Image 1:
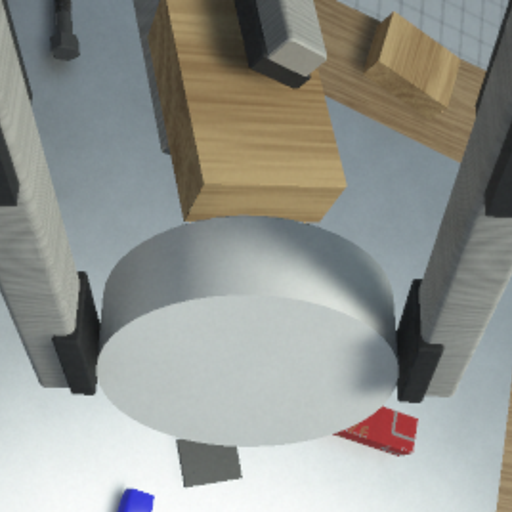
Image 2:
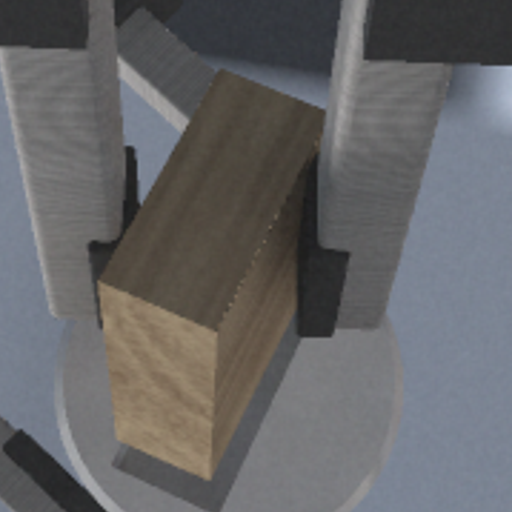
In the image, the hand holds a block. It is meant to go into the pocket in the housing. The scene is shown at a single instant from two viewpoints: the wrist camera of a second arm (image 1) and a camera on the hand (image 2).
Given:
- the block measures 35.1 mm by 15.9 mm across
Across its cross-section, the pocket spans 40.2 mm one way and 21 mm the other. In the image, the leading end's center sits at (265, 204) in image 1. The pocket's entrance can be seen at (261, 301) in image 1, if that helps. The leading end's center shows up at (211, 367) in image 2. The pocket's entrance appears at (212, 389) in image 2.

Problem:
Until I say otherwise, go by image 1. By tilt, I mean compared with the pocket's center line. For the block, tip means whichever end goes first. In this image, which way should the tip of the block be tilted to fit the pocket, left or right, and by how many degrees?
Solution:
Left, 11.3 degrees
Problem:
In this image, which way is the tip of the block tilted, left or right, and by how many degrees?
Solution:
Right, 11.3 degrees
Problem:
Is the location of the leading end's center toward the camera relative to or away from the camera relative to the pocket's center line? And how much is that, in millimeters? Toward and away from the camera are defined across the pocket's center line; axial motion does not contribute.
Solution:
0 mm
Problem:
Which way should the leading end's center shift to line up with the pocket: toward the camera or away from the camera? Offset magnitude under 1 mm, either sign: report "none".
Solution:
none
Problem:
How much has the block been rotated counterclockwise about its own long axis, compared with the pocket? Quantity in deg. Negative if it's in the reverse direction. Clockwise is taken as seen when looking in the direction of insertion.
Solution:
0.0
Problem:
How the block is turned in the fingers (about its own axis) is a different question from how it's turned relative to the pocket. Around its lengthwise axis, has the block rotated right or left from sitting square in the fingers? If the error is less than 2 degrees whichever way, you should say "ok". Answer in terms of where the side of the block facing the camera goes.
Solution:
left
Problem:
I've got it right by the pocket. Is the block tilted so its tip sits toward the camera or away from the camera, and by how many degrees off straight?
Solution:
Tip away from the camera, 10.5°
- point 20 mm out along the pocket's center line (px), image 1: (262, 228)
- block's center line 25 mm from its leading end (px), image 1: (244, 111)
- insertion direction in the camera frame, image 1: [-0.01, 0.91, -0.42]
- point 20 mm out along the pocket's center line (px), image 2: (213, 370)
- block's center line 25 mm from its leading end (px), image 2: (214, 293)
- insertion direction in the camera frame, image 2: [-0.02, 0.14, 0.99]
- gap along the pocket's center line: 27 mm
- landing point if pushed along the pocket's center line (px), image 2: (210, 393)
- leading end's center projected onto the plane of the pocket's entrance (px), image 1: (265, 301)
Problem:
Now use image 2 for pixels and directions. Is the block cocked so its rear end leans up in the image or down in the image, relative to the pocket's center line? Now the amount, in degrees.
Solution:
up, 15.4 degrees
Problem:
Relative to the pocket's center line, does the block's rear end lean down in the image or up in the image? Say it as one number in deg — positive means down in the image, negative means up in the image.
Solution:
-15.4
